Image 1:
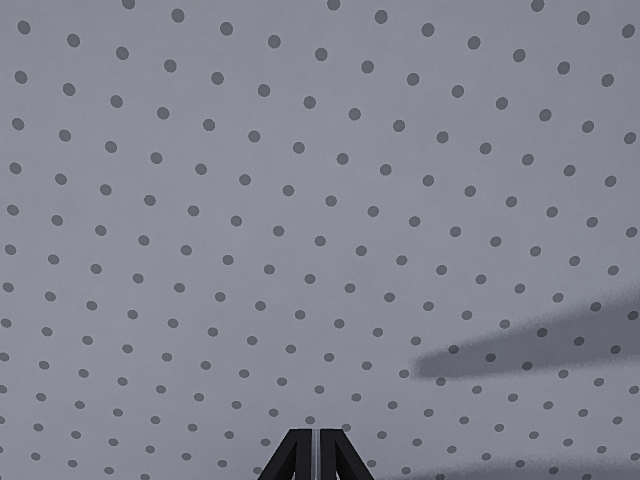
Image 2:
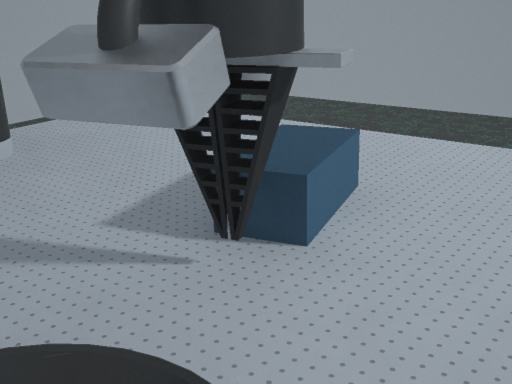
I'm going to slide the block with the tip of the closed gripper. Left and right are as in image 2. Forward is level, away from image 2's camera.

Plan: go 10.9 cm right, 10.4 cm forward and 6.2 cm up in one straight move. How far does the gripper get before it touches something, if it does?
About 3.4 cm
